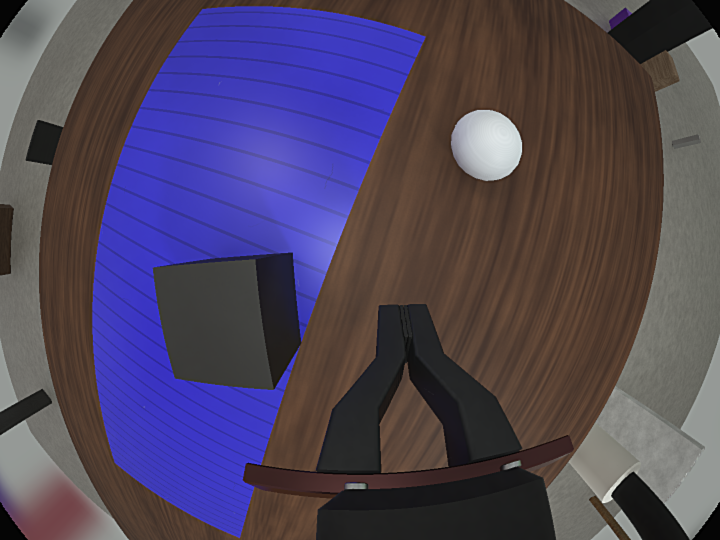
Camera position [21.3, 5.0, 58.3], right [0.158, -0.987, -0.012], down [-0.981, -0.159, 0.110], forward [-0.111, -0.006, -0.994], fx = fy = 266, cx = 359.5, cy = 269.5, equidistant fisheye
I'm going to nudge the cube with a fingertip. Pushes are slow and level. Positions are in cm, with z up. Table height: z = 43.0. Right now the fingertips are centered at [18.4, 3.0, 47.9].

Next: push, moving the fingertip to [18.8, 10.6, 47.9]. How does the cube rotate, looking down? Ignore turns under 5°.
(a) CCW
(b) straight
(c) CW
a

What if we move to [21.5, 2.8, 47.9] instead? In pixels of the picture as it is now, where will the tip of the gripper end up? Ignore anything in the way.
[418, 245]

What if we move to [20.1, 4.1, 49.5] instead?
[384, 281]

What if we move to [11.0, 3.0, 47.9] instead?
[369, 451]

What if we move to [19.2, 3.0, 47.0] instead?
[401, 296]

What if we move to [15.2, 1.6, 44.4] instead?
[404, 357]

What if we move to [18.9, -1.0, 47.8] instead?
[488, 319]

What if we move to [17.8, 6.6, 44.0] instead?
[324, 299]
